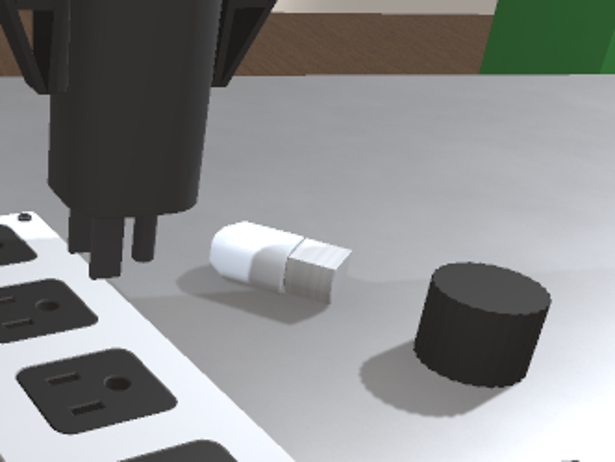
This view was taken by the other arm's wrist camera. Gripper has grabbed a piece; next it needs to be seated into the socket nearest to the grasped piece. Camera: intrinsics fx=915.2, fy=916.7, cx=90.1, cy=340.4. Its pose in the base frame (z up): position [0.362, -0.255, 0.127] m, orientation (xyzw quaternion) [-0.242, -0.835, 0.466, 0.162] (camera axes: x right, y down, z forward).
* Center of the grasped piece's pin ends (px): (116,262)
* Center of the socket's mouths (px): (95,388)
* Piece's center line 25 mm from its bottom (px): (125,144)
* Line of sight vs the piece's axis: 65°
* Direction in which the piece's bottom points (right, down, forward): [-0.06, 0.87, 0.50]
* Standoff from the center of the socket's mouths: 35.0 mm
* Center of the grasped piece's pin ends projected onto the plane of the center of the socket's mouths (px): (107,401)
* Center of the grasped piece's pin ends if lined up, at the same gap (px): (102,250)

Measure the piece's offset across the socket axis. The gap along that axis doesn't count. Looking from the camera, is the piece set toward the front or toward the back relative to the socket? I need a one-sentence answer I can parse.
It is set toward the front.

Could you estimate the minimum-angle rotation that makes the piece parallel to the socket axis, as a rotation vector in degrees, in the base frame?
[-1, 1, 0]

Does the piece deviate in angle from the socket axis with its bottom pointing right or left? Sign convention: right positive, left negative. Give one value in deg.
-1

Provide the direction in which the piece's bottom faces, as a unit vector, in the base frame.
[0.02, 0.01, -1.00]

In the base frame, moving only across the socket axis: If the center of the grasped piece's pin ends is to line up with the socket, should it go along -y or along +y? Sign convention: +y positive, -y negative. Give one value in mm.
-5.8

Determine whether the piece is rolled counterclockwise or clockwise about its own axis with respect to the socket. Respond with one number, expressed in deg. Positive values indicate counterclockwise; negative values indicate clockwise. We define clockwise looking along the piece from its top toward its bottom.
-5
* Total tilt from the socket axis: 1°
